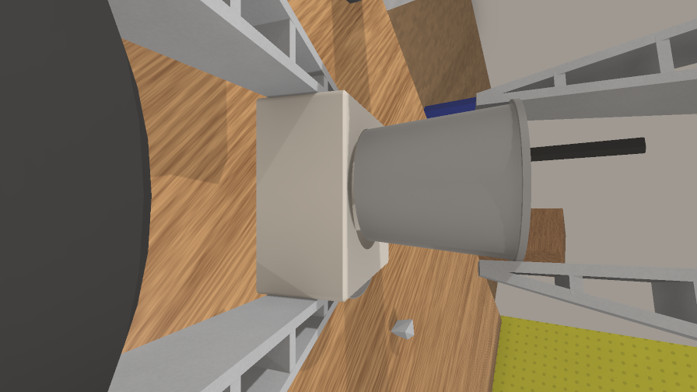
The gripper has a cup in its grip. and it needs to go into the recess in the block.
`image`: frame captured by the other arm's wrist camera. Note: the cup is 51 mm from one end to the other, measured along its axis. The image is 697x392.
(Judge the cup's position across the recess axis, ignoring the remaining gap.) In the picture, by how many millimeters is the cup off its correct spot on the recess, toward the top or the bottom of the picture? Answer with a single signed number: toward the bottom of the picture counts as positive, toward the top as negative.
-1.6 mm

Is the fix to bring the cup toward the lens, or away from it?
Away from the lens, 8.4 mm.

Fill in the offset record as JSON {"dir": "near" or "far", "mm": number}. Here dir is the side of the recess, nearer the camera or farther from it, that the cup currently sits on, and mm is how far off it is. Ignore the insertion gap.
{"dir": "near", "mm": 8.4}

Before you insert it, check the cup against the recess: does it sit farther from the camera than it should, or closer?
Closer
